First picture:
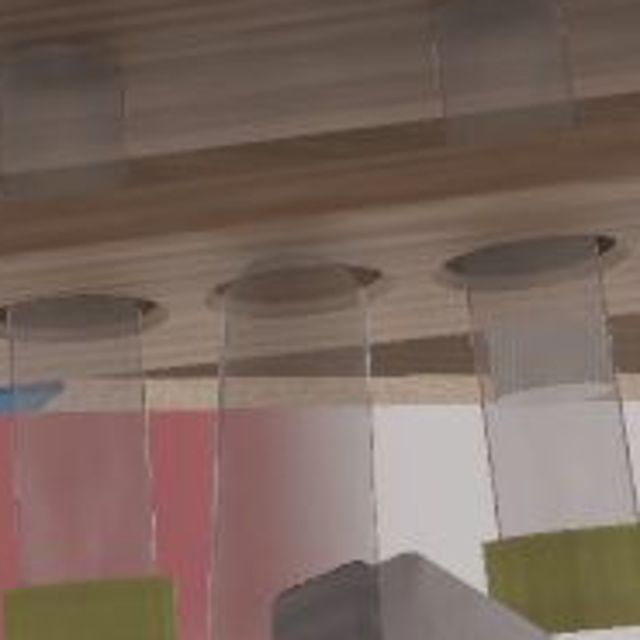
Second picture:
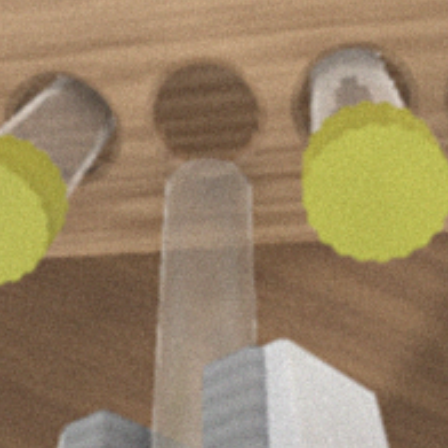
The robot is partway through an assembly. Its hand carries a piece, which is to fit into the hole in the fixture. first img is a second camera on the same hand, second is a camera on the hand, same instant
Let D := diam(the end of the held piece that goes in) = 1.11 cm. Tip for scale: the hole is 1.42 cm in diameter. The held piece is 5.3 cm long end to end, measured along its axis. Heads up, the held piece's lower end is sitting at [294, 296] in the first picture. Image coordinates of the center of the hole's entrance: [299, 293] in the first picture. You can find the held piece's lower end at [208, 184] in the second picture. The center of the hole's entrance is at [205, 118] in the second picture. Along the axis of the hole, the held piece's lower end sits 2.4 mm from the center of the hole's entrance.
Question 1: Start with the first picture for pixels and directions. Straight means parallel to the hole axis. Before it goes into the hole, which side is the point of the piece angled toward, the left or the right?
It's angled toward the right.
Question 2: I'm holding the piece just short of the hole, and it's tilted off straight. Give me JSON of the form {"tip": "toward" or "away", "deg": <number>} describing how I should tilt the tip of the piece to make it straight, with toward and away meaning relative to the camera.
{"tip": "toward", "deg": 27}
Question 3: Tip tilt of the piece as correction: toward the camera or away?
As correction, the tip should be tilted 27° toward the camera.
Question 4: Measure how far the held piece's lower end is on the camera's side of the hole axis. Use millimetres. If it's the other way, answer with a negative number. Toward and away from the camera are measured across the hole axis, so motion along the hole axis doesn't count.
8.3
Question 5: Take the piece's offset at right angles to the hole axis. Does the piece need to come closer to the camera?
No.
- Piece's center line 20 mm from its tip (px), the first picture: [295, 519]
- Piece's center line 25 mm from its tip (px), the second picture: [206, 353]
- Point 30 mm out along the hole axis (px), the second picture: [171, 212]
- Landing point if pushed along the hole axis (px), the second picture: [210, 177]
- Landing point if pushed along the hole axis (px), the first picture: [291, 266]
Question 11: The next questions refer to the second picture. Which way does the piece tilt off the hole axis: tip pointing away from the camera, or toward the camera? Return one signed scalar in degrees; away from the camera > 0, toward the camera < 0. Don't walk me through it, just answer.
-24
